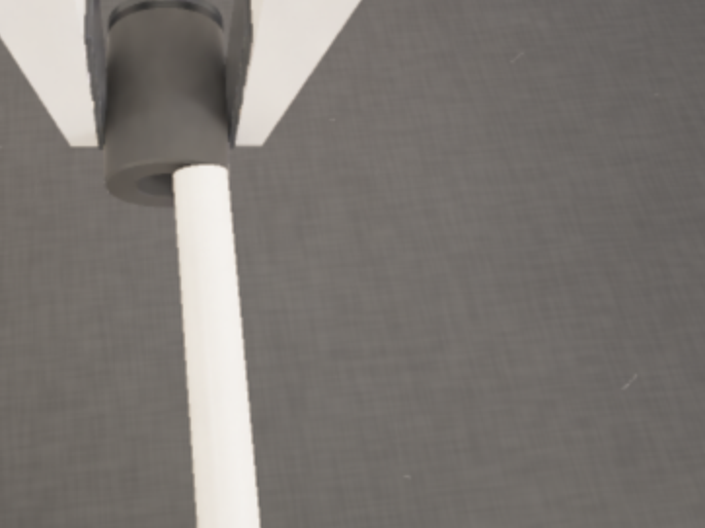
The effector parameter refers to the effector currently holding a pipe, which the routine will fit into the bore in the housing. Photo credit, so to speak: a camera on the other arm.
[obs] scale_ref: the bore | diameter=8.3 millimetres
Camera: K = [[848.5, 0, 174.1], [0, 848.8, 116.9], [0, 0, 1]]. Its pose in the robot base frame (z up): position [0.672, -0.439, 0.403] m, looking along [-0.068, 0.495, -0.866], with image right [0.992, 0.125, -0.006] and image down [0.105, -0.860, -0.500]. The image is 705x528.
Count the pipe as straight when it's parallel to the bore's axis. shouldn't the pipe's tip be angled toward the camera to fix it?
no
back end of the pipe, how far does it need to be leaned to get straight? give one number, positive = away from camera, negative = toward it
-6°
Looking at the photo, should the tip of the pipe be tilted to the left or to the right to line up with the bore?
To the right.
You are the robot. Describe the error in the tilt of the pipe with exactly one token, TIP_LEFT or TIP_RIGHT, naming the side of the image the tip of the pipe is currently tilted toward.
TIP_LEFT
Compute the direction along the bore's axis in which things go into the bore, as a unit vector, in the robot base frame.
[-0.14, 0.99, 0.06]
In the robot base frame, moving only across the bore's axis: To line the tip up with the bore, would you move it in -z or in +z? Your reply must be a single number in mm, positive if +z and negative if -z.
-7.2
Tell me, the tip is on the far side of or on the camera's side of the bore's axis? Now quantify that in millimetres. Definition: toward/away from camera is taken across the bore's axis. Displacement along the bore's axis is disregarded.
Camera's side, 7.2 mm
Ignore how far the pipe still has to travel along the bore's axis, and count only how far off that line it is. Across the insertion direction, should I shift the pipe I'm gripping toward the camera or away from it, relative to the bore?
I should shift it away from the camera.
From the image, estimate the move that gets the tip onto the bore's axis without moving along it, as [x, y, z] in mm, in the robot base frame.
[-4.2, -0.1, -7.2]
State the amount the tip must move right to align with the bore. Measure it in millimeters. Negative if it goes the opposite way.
-4.3
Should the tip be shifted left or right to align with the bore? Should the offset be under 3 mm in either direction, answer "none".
Left
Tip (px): (200, 173)
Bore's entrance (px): (167, 186)
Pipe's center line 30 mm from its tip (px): (221, 432)
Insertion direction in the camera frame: [-0.01, -0.89, 0.45]
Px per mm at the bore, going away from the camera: 2.8
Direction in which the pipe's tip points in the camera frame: [-0.07, -0.93, 0.35]
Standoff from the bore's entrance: 1.3 mm
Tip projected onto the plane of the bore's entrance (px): (199, 164)
